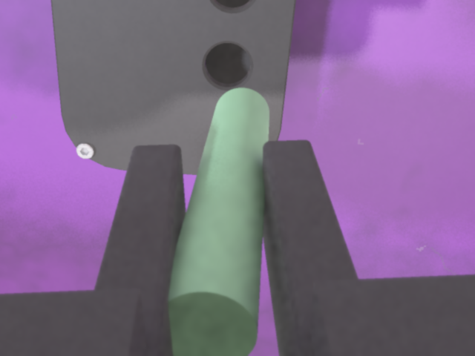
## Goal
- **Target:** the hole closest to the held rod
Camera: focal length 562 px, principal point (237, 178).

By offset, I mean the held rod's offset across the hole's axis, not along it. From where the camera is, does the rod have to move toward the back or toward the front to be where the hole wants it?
back
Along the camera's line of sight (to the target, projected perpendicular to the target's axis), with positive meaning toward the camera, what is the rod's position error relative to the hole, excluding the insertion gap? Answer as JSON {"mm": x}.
{"mm": 1.9}
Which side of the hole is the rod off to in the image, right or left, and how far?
Right, 3.4 mm
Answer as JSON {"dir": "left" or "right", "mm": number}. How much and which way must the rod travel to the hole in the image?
{"dir": "left", "mm": 3.4}
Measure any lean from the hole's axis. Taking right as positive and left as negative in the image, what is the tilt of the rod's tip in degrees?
3°
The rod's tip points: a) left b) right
b
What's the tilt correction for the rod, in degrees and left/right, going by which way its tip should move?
3° left
